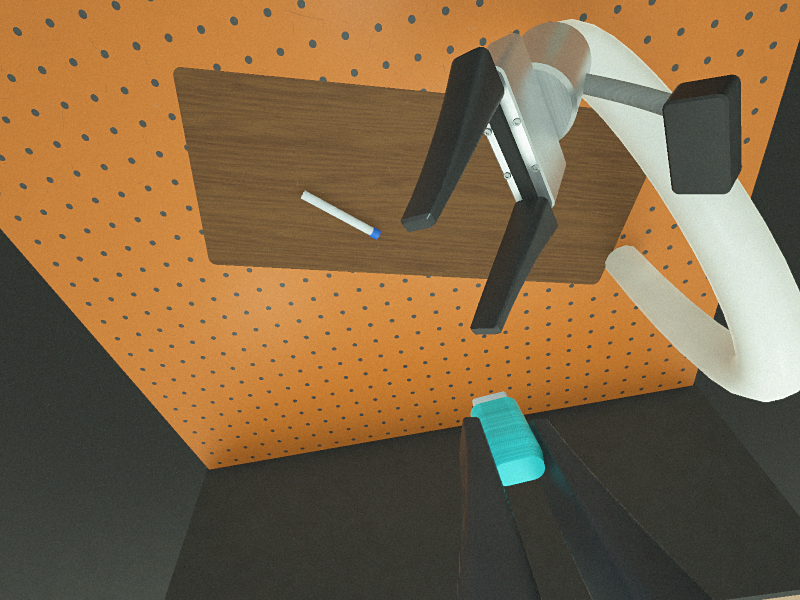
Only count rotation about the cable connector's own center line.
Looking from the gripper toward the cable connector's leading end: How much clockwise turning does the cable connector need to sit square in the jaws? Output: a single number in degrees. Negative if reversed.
18
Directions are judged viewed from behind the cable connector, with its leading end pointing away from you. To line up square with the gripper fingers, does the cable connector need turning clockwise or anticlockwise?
Clockwise
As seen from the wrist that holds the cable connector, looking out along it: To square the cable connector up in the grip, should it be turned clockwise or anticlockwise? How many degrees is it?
Clockwise, 18 deg
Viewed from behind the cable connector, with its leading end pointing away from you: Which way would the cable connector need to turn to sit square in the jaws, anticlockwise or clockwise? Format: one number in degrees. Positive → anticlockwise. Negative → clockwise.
-18
